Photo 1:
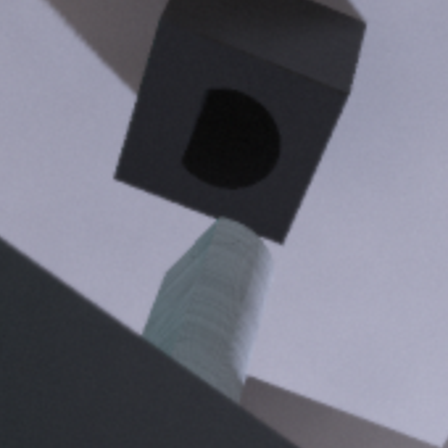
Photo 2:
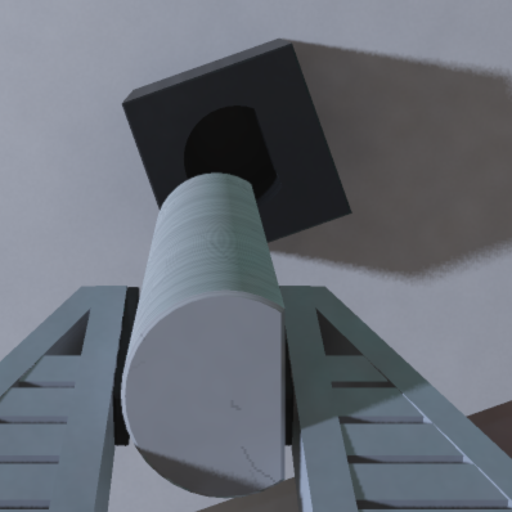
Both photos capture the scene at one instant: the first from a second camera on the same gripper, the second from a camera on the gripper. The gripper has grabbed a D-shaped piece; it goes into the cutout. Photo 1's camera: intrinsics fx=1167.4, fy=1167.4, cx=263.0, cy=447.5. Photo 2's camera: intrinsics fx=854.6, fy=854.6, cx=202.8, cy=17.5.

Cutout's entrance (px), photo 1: [225, 140]
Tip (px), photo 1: [218, 263]
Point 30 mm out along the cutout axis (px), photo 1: [184, 250]
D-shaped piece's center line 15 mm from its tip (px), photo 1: [195, 332]
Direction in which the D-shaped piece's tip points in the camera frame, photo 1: [0.17, -0.69, 0.70]
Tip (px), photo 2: [216, 233]
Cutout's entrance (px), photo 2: [236, 158]
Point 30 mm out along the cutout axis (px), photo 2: [245, 198]
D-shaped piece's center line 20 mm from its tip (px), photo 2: [219, 283]
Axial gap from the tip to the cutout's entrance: 32.9 mm
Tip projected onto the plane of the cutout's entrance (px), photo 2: [213, 181]
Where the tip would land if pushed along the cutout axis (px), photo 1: [259, 140]
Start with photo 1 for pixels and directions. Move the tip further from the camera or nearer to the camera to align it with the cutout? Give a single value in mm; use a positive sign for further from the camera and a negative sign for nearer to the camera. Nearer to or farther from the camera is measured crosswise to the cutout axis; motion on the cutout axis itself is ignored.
2.1
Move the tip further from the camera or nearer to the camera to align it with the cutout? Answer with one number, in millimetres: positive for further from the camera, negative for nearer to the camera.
2.1
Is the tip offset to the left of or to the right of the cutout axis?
Right
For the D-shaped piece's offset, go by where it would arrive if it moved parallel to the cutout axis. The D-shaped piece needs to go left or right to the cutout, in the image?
Left
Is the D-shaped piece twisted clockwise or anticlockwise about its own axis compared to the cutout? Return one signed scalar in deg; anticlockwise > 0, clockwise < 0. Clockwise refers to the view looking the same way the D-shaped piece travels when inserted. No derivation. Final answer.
-20
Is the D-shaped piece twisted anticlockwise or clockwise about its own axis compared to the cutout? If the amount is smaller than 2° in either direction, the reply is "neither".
Clockwise
